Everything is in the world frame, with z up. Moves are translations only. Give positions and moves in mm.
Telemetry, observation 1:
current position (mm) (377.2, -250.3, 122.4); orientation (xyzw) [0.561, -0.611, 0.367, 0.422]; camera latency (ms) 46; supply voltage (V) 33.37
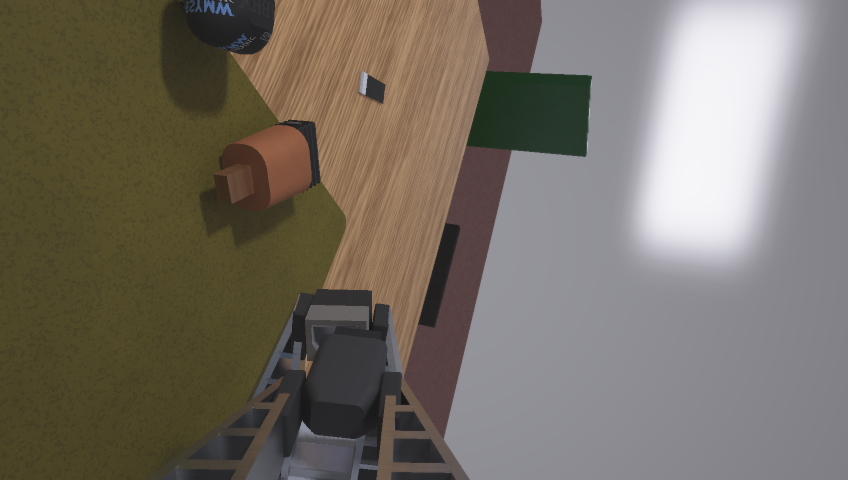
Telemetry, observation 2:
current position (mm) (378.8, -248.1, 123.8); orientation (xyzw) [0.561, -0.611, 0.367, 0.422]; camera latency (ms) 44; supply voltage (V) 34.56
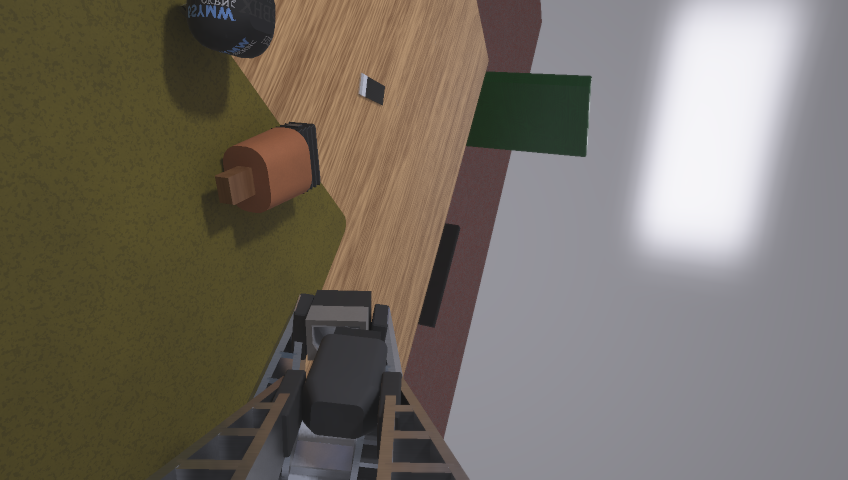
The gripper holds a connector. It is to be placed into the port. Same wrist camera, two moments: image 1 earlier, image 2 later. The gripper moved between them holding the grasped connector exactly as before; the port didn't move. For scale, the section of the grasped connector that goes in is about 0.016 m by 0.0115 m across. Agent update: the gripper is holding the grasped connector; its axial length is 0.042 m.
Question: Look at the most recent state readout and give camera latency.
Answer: 44 ms

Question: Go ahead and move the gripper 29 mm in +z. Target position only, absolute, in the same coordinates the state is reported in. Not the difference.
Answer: (378.8, -248.1, 152.8)

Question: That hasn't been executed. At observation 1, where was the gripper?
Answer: (377.2, -250.3, 122.4)

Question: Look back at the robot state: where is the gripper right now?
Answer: (378.8, -248.1, 123.8)
